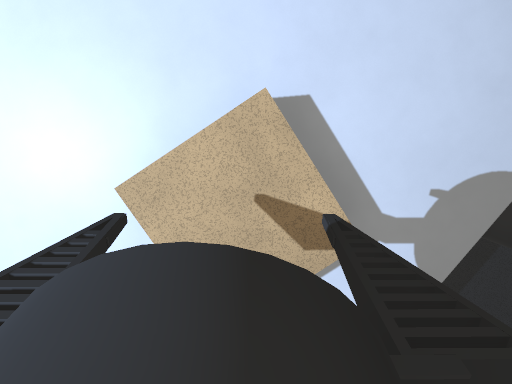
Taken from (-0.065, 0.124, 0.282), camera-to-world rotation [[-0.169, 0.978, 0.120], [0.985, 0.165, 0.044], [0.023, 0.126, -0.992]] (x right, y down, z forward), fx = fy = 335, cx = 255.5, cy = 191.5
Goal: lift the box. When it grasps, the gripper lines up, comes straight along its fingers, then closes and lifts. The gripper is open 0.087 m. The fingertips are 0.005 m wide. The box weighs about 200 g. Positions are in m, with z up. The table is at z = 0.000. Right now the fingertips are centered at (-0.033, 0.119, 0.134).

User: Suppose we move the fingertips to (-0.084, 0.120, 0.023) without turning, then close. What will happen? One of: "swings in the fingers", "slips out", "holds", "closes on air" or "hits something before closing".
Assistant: slips out

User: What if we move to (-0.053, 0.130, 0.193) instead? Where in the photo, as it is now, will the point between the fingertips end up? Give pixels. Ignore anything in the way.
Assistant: (265, 198)

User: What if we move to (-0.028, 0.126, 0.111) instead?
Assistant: (241, 220)
